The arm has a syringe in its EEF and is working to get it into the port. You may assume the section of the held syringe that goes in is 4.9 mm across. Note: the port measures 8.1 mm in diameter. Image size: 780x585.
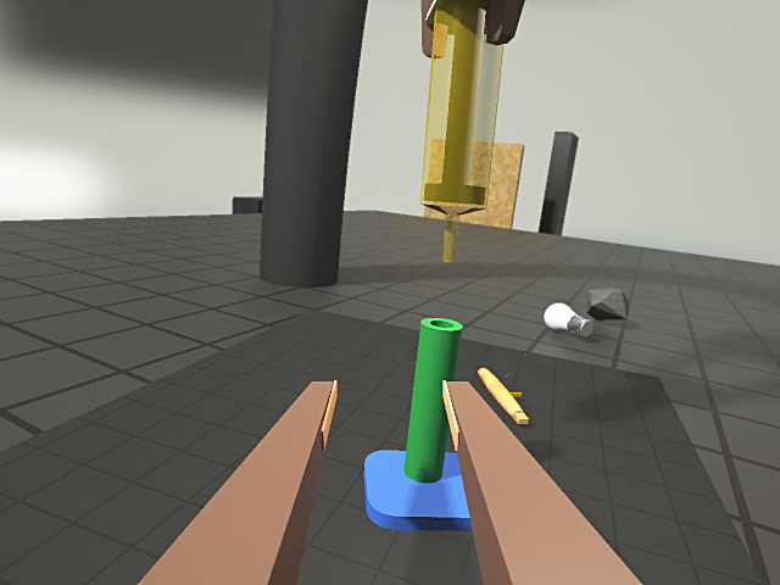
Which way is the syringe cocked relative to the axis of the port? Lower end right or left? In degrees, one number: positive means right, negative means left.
+2

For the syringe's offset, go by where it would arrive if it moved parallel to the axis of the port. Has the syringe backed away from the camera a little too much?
Yes

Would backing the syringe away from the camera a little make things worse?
Yes

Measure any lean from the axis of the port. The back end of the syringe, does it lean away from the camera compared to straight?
Yes

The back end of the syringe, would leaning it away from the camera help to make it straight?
No

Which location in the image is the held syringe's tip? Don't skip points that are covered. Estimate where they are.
(448, 261)

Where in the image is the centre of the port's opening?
(441, 324)

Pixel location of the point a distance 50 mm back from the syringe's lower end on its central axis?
(461, 118)

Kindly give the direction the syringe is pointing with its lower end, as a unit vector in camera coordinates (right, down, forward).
[-0.07, 0.98, 0.18]

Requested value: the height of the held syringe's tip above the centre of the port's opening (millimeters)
18.9 mm

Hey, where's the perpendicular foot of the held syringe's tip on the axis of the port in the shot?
(448, 269)

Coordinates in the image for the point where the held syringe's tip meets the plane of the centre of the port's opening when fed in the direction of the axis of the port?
(442, 311)
